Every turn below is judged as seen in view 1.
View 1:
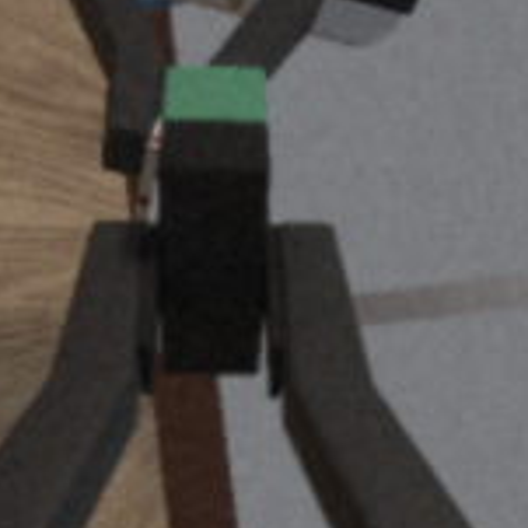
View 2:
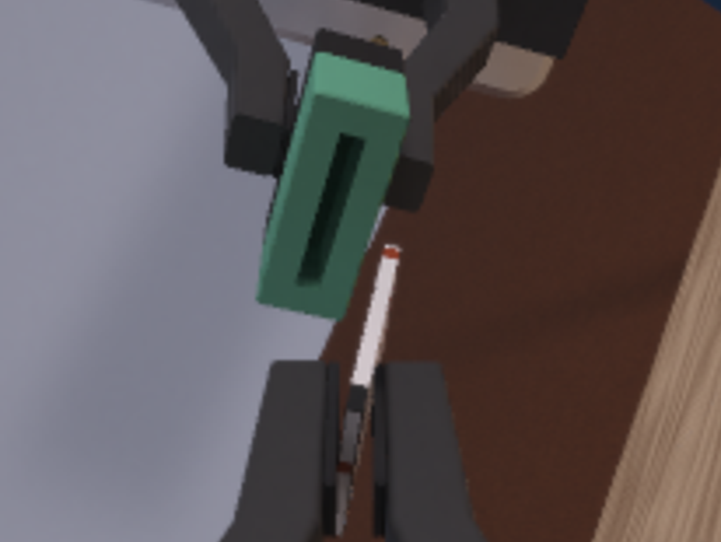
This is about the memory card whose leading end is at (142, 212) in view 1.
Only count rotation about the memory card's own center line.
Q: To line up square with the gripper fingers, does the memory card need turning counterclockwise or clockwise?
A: clockwise

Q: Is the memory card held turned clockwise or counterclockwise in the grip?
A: counterclockwise
